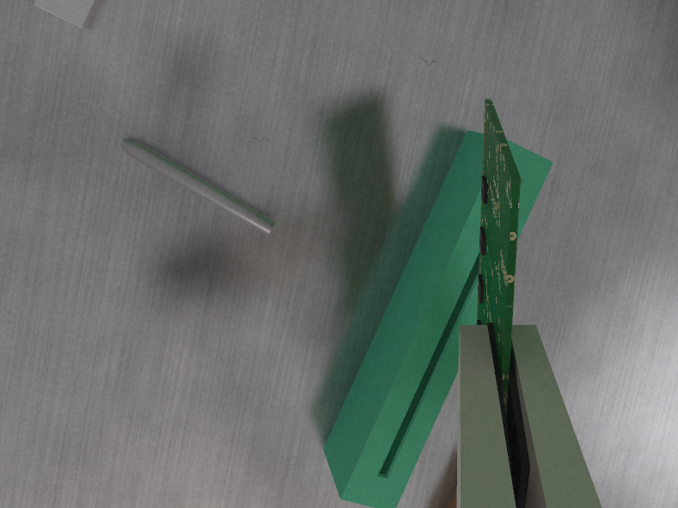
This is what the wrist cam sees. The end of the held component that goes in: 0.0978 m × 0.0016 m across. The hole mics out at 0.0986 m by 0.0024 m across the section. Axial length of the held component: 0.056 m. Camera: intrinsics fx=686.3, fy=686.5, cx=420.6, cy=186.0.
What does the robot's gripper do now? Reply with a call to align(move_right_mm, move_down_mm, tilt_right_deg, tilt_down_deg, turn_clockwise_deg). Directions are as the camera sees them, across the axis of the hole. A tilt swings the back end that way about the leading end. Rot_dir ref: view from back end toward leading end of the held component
align(-4.5, 21.3, 18, -12, 28)
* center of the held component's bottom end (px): (481, 268)
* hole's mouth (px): (450, 327)
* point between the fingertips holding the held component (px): (495, 344)
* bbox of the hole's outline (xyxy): [382, 181, 519, 470]
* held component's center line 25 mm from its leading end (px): (489, 317)
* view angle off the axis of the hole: 29°
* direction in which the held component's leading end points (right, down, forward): [0.00, -0.37, 0.93]
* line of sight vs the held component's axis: 29°
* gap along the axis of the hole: 12 mm
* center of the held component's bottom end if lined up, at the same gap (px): (465, 342)
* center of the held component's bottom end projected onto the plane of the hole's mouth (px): (465, 257)
